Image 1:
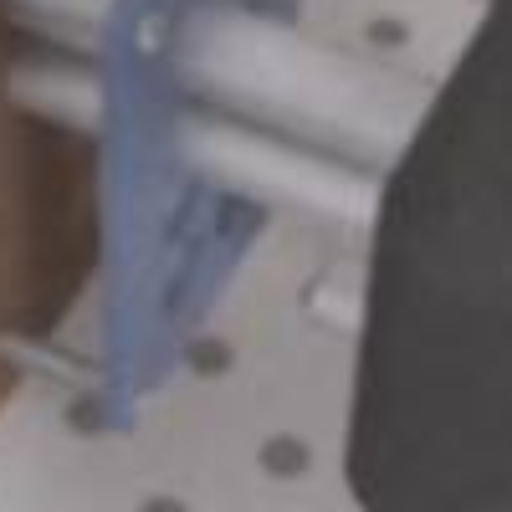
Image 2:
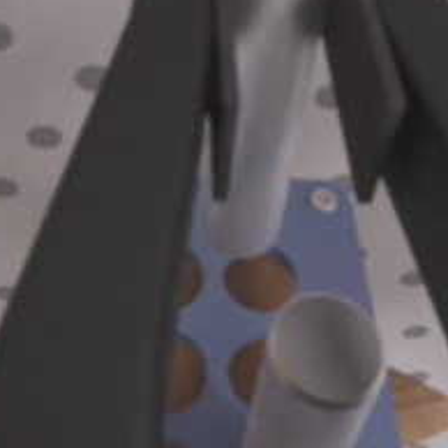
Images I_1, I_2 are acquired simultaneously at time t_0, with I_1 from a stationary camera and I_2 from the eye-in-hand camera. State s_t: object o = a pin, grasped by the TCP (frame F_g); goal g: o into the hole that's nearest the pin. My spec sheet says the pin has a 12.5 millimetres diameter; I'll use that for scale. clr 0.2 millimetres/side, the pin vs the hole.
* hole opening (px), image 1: (184, 272)
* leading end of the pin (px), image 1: (320, 288)
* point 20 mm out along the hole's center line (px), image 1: (311, 325)
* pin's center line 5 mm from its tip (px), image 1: (352, 301)
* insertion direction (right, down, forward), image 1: [-0.87, -0.35, 0.34]
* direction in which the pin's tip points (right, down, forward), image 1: [-0.87, -0.35, 0.34]
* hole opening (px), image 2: (259, 276)
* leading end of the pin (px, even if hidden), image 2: (238, 223)
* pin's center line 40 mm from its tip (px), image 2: (266, 39)
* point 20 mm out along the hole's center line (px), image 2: (272, 210)
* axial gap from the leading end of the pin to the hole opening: 18.8 mm
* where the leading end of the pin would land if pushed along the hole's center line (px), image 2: (229, 285)
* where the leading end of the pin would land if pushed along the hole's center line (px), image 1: (201, 239)
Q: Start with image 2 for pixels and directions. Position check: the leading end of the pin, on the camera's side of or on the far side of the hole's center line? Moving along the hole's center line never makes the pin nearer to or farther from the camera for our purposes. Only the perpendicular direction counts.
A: camera's side
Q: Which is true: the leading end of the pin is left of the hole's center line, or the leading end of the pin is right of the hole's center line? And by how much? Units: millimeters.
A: left, 4.8 mm
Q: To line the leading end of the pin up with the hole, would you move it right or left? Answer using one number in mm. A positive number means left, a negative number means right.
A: -4.8
